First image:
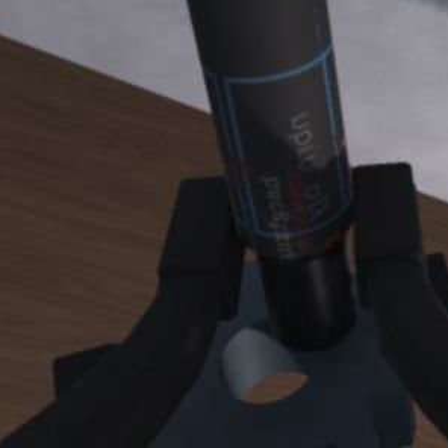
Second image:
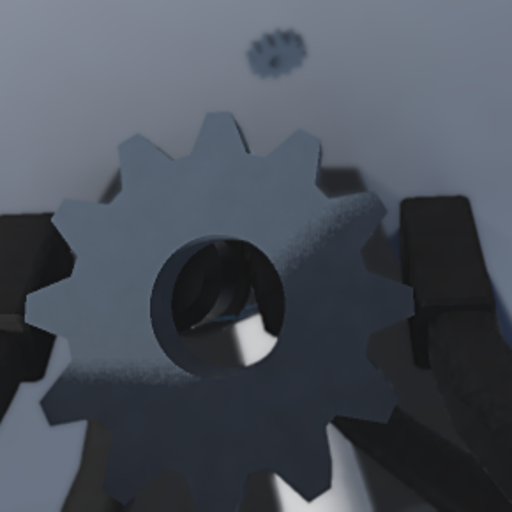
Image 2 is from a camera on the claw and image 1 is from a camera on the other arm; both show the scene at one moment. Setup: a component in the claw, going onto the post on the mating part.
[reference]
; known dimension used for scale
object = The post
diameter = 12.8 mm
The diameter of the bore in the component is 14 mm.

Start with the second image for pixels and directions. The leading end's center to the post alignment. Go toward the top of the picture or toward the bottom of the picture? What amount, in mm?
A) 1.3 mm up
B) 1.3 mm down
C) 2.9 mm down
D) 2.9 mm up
D
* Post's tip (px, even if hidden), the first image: (315, 325)
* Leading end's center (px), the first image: (268, 358)
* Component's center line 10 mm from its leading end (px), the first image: (279, 406)
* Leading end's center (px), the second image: (231, 302)
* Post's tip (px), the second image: (166, 275)
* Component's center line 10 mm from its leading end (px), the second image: (219, 304)
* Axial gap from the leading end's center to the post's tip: 0.2 mm
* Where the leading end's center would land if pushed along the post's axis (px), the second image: (231, 302)
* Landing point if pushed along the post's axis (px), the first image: (268, 357)

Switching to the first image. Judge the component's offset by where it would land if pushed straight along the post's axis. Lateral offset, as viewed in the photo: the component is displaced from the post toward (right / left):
Left

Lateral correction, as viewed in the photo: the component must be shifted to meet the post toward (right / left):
Right
